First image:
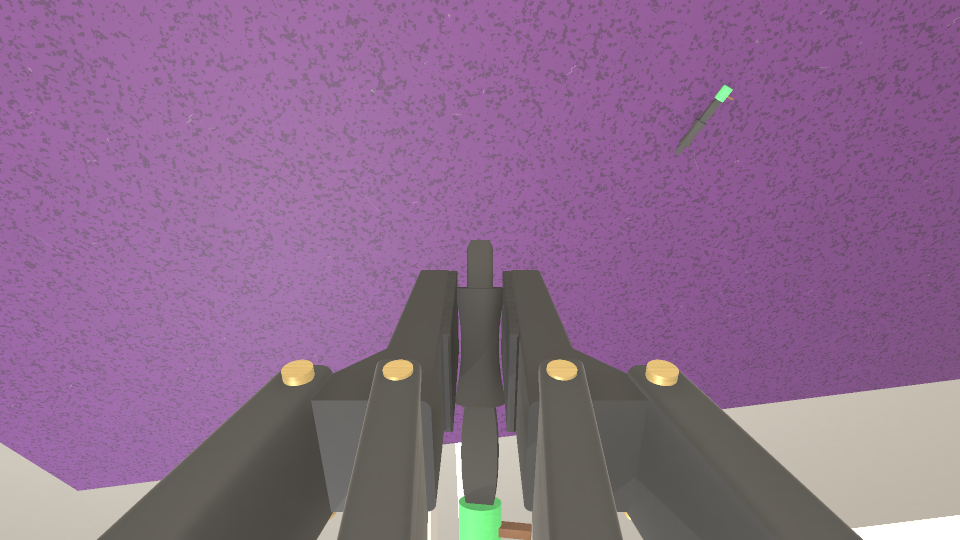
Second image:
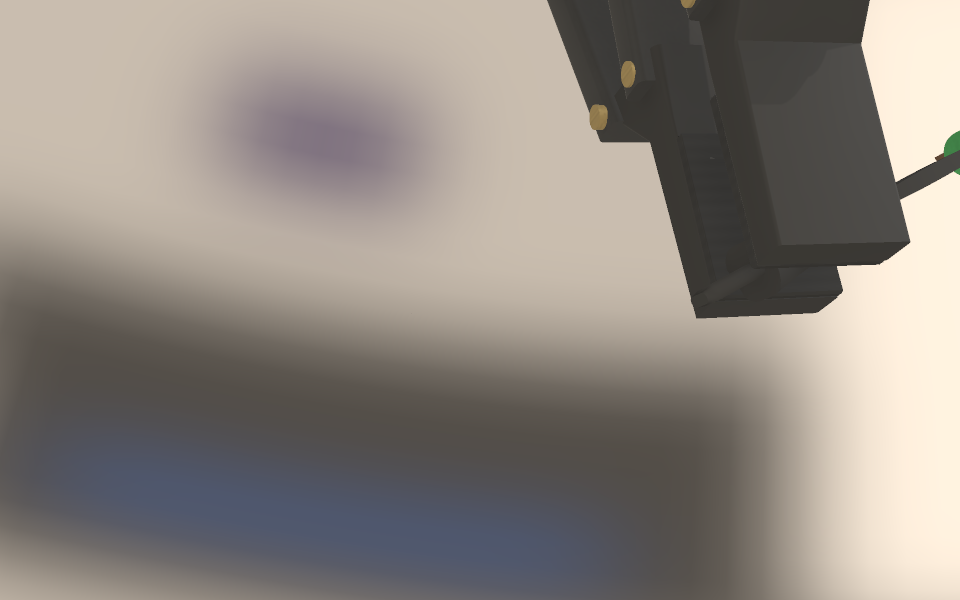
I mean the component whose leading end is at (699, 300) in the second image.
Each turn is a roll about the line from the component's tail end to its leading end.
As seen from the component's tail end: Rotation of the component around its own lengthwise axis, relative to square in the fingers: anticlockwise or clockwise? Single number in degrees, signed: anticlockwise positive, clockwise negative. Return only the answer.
9.9
